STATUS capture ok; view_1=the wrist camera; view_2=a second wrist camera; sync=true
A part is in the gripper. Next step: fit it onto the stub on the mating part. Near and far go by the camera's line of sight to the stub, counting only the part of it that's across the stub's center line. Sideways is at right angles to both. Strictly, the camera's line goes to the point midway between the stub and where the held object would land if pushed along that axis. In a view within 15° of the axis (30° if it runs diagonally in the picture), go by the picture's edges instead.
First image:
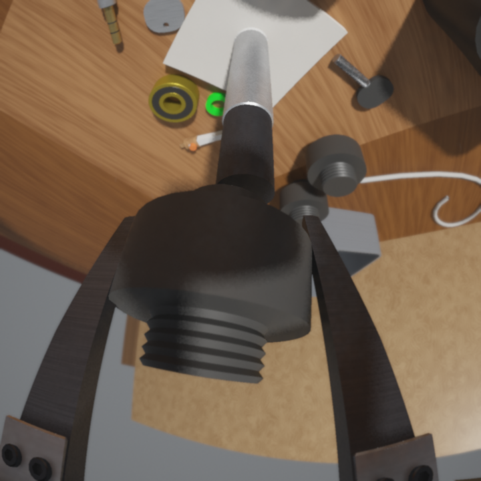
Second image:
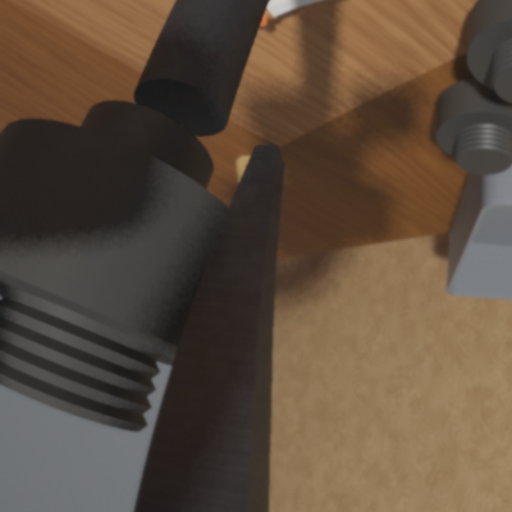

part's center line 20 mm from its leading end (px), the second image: (108, 243)
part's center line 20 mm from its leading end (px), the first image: (216, 272)
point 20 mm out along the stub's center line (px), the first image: (242, 251)
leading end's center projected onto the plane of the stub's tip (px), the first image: (228, 194)
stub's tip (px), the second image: (180, 109)
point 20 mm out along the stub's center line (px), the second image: (148, 209)
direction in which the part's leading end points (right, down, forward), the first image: [0.11, -0.86, 0.50]
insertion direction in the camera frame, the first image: [0.04, -0.90, 0.43]
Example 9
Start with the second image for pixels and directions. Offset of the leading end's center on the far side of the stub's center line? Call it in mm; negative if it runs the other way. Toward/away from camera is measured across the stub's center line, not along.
+4.3
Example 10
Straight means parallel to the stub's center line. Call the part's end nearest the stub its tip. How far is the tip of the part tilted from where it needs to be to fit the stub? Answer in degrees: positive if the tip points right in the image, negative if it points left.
+6°
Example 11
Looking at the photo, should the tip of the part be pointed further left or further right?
It should be pointed further left.
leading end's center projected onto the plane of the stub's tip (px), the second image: (160, 114)
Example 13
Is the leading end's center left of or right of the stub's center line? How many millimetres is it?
3.4 mm left
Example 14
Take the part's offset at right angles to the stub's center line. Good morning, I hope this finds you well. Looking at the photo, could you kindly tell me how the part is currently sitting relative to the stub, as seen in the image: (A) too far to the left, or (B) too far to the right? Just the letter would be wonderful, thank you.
A
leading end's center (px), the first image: (226, 212)
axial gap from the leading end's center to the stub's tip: 6.7 mm
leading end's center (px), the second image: (149, 144)
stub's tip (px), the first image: (244, 193)
